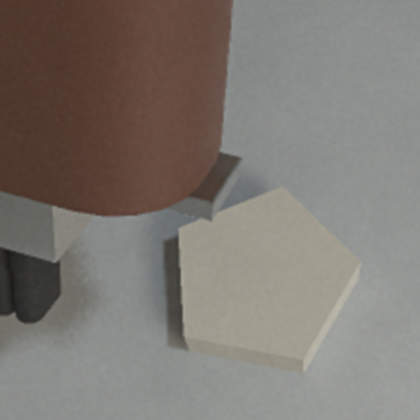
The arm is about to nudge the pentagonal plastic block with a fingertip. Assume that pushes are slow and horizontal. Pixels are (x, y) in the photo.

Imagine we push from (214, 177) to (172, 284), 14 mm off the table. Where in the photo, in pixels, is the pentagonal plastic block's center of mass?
(263, 280)

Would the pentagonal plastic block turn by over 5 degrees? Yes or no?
Yes
